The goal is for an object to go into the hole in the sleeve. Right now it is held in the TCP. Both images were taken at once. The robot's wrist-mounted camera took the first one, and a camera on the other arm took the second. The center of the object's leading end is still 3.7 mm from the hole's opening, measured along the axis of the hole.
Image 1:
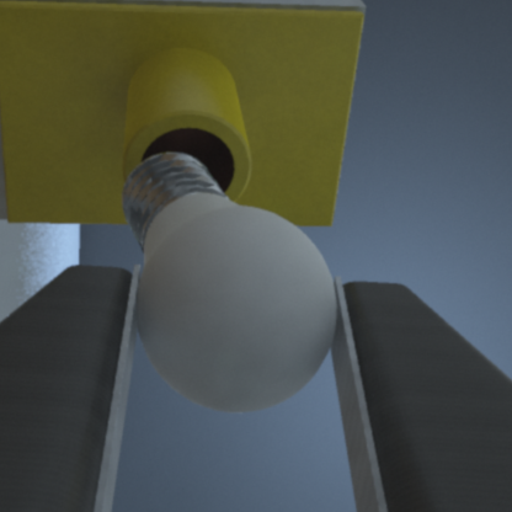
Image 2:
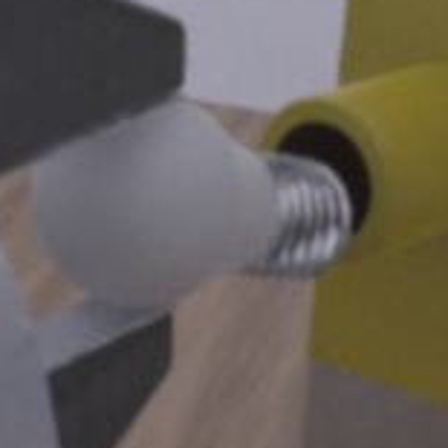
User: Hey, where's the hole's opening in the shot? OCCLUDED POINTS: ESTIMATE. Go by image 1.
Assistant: (187, 169)

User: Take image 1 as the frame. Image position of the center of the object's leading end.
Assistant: (165, 192)

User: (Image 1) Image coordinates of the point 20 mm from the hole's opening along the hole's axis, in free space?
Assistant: (194, 265)

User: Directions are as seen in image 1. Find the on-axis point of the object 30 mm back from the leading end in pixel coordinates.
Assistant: (256, 339)

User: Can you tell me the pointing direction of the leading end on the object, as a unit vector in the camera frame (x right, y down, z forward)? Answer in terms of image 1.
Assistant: [-0.32, -0.37, 0.87]

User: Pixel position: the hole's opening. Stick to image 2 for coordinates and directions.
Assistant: (320, 182)

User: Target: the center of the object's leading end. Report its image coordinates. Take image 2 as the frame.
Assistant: (304, 221)

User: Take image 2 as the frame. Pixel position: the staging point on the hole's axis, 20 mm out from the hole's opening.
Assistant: (193, 223)

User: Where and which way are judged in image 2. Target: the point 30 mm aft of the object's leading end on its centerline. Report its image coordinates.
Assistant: (99, 192)

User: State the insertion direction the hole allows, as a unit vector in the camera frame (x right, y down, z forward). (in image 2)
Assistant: [0.63, -0.14, 0.76]

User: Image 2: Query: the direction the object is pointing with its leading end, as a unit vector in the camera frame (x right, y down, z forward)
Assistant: [0.65, 0.14, 0.75]

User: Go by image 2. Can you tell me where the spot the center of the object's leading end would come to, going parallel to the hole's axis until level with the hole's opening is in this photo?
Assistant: (327, 214)

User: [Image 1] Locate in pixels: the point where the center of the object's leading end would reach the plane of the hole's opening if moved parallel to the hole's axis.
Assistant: (165, 176)

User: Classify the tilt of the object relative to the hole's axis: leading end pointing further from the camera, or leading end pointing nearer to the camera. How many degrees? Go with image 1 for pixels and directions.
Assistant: further, 3.6°

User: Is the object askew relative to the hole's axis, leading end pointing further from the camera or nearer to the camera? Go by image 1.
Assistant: further

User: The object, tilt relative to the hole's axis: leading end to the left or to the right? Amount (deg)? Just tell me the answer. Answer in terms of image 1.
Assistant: left, 15.8°

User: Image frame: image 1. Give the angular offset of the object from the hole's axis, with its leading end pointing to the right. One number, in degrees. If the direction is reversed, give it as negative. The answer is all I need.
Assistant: -15.8

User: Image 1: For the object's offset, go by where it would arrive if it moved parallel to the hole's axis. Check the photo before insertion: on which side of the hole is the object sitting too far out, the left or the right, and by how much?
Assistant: The left, 3 mm

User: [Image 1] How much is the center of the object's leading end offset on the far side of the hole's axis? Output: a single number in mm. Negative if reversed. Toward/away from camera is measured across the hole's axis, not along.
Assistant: 1

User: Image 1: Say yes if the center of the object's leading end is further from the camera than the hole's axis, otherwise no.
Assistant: yes
